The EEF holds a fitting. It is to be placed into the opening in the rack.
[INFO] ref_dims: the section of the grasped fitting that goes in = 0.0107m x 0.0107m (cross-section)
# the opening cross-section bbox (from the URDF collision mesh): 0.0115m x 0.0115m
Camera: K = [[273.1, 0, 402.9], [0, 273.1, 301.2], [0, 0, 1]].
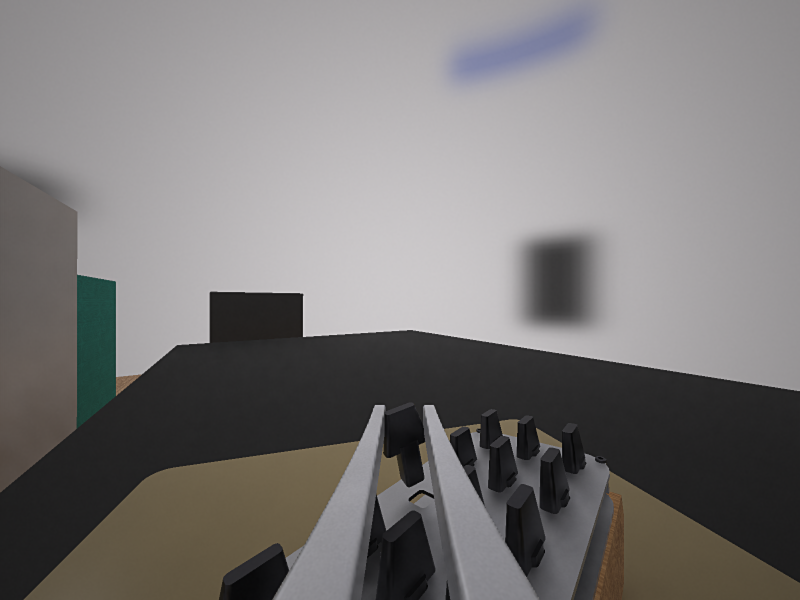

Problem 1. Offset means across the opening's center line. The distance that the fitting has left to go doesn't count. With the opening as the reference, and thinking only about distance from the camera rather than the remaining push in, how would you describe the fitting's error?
Further from the camera than the target

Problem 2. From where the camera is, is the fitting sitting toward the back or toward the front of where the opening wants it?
back

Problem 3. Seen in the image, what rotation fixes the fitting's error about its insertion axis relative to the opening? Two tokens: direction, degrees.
anticlockwise 22

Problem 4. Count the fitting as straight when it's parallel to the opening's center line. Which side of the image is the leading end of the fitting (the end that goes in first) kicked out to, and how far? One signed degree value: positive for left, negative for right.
-6°

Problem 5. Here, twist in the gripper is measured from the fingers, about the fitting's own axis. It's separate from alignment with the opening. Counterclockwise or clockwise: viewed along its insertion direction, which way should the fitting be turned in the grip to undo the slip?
It should be turned clockwise in the grip.

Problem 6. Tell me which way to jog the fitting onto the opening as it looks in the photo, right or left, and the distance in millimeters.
Right, 4.3 millimeters

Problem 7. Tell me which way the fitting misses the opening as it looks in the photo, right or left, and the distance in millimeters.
Left, 4.3 millimeters

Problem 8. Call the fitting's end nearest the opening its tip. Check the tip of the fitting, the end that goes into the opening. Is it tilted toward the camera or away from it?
Away from it
